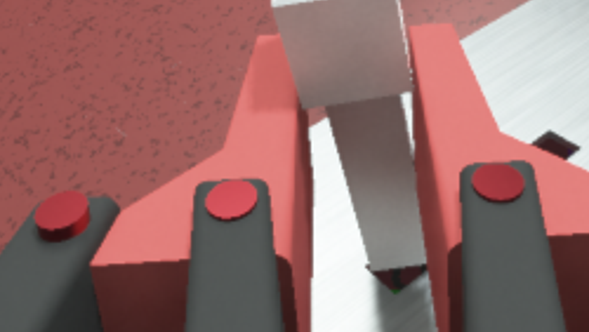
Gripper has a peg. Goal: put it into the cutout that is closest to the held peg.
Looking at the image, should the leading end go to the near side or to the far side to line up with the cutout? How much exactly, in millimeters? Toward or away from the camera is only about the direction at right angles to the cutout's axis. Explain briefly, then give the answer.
Leading end at (399, 248), cutout at (405, 260)
Gap along the axis ≈ 2.2 mm
Pushed straight in, it lands at (400, 260)
Its miss has a component of 0.8 px to the far side
Scale that way ≈ 5.37 px/mm
Offset = 0.8 / 5.37 = 0.1 mm
Answer: Near side, 0.1 mm

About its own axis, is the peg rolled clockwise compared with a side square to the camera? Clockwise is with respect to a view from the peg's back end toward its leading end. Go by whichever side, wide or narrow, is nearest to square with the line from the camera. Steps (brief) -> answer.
Across its leading end, its midline runs from (369, 253) to (430, 244)
Square to the camera, that would run from (369, 256) to (429, 240)
So it's rolled about 7° clockwise
Answer: Yes

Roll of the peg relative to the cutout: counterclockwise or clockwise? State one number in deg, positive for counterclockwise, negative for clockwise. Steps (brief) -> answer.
Across its leading end, its midline runs from (369, 253) to (430, 244)
Matched to the cutout, that would run from (377, 270) to (421, 227)
So it's rolled about 39° clockwise
Answer: -39

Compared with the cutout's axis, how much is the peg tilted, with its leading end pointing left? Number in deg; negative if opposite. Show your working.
Leading end at (399, 248)
30 mm back along its center line: (369, 118)
If it were straight, that would be at (389, 75)
The difference has a component of 22.2 px left
At about 7.59 px/mm, that's 22.2 / 7.59 = 2.9 mm
Its back end leans asin(2.9 / 30) = 6° that way, so its leading end points right
Answer: -6

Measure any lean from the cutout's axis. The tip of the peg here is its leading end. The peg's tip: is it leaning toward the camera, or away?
away

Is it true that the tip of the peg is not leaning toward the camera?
Yes
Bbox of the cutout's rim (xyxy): [363, 229, 446, 295]
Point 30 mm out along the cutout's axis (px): (395, 90)
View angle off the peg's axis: 31 degrees
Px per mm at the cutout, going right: 6.7
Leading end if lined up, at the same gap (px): (404, 249)
